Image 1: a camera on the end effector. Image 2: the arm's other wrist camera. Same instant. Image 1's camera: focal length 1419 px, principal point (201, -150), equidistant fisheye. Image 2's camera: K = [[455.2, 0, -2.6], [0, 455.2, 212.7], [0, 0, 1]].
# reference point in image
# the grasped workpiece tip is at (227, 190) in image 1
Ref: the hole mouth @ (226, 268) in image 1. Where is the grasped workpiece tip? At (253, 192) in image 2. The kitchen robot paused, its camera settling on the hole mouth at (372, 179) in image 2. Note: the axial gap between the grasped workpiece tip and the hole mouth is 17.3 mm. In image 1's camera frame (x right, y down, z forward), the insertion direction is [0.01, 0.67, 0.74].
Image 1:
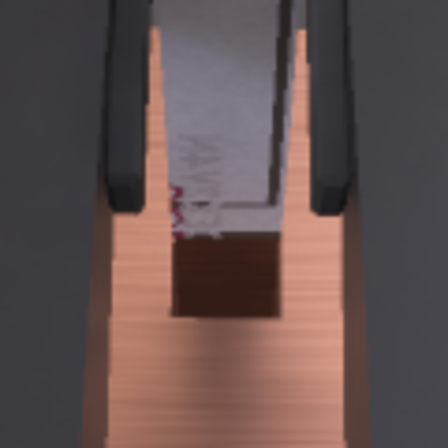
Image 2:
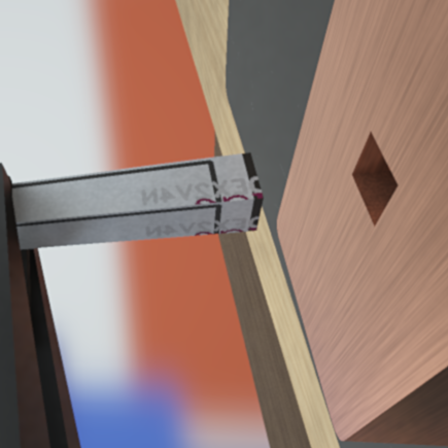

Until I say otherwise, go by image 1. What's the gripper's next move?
It's lined up and straight, so push it straight in.
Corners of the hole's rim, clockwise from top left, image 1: (173, 220), (280, 220), (282, 318), (170, 317)
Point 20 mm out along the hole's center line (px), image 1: (227, 176)
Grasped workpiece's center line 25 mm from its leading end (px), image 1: (228, 39)
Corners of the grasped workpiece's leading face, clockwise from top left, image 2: (250, 152), (263, 197), (256, 230), (245, 187)
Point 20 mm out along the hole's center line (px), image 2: (236, 193)
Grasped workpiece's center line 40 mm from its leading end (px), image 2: (32, 215)
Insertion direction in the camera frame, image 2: [0.94, -0.10, -0.32]
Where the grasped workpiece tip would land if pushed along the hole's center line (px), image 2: (372, 179)
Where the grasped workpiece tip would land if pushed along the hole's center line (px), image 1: (226, 268)
